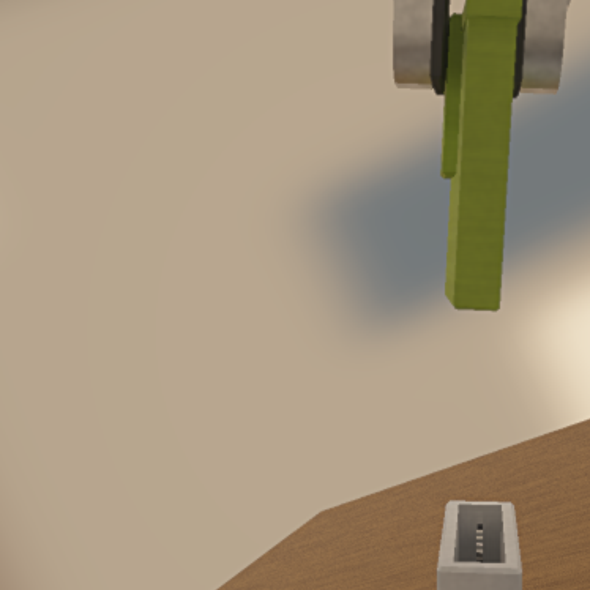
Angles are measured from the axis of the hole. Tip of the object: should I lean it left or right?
Right.

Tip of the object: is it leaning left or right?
Left.

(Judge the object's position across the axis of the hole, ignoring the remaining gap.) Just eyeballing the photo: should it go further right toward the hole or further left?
It should go further right.

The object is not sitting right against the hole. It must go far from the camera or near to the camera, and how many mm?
Near to the camera, by 1.7 mm.
